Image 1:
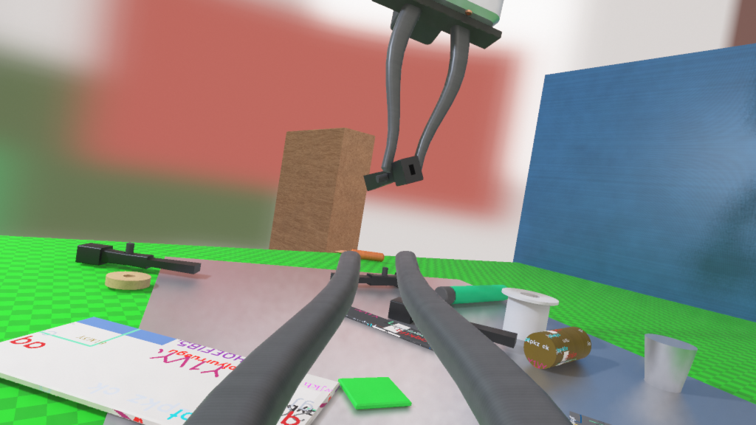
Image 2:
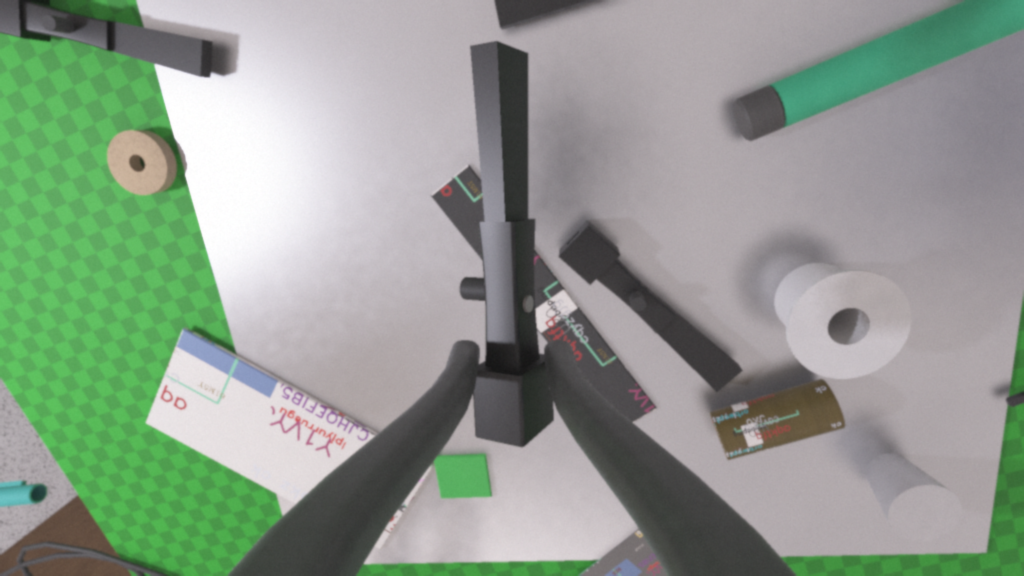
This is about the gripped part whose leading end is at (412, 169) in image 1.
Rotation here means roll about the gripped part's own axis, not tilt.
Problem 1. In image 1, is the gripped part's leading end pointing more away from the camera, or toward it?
toward

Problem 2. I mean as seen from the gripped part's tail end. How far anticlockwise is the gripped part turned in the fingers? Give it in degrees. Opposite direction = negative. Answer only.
-29

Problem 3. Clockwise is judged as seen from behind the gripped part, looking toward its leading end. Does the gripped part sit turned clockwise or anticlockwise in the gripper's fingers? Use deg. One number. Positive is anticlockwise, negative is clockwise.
-29

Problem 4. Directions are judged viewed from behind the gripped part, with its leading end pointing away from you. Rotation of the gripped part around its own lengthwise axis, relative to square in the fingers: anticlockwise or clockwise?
clockwise

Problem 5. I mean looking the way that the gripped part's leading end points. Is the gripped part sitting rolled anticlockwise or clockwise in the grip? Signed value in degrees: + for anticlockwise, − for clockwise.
-29
